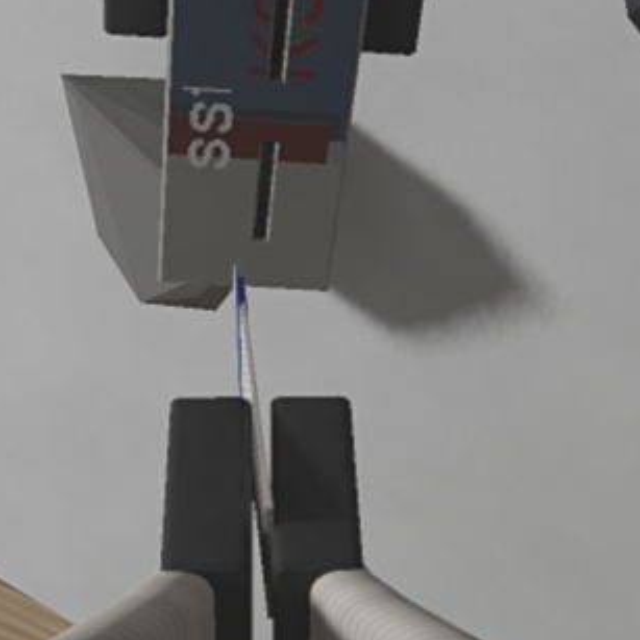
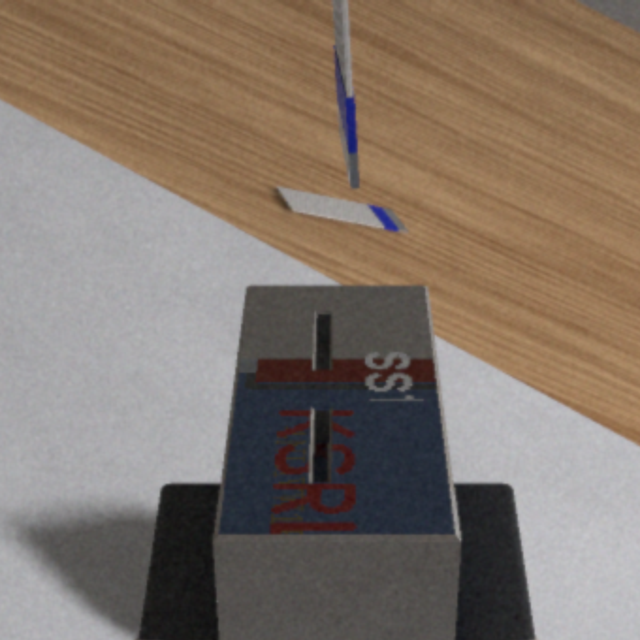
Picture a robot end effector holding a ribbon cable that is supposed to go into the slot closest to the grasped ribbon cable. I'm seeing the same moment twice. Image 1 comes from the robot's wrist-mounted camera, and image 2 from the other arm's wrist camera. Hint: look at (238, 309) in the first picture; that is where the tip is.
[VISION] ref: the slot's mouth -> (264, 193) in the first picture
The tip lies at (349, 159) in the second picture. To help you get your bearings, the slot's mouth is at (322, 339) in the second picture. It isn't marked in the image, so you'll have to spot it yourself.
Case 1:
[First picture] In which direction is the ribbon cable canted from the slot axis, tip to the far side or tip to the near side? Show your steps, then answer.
If it were straight, the ribbon cable would be seen about 37° from end-on
It's seen about 31° from end-on
Its tail end leans 37 - 31 = 6° to the near side, so its tip points to the far side
Final answer: Far side
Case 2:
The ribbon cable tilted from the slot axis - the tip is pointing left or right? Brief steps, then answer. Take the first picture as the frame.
Tip at (238, 309)
30 mm back along its center line: (257, 464)
If it were straight, that would be at (236, 489)
The difference has a component of 20.7 px right
At about 9.92 px/mm, that's 20.7 / 9.92 = 2.1 mm
Its tail end leans asin(2.1 / 30) = 4° that way, so its tip points left
Final answer: Left
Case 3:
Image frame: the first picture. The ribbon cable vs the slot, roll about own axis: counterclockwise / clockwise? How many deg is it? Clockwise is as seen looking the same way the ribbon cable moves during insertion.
Counterclockwise, 5°
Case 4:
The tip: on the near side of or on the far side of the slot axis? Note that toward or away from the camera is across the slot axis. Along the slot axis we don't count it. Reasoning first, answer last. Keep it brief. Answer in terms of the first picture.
The first picture: tip at (238, 309), slot at (264, 193)
The second picture: tip at (349, 159), slot at (322, 339)
Let g be the gap along the axis, d the offset away from the first picture's camera, and s the offset to the right in the first picture
s ≈ -3.2 mm
In the first picture it looks 13.4 mm out along the axis: 0.54 g + 0.84 d + 0.01 s = 13.4
In the second picture it looks 19.3 mm out along the axis: 0.89 g + 0.45 d - 0.03 s = 19.3
Solving: g = 20.0 mm, d = 3.1 mm
Final answer: Far side
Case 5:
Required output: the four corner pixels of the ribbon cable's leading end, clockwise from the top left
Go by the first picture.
(233, 258), (241, 258), (243, 358), (235, 358)
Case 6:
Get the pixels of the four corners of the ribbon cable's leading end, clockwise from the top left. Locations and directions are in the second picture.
(338, 132), (347, 131), (359, 188), (350, 189)
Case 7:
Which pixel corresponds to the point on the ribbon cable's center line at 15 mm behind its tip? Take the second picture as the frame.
(340, 21)
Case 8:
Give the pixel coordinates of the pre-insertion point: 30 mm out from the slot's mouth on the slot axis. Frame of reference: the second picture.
(321, 74)
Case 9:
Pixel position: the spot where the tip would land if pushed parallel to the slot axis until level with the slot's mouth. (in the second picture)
(348, 326)
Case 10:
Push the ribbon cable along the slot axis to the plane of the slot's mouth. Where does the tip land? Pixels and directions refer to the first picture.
(239, 213)
